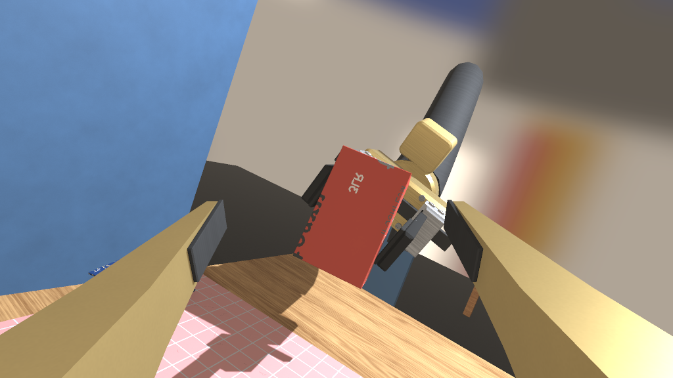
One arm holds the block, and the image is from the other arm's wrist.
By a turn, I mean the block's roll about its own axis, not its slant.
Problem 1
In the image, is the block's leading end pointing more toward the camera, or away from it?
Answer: toward

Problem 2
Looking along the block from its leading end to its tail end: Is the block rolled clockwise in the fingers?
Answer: no
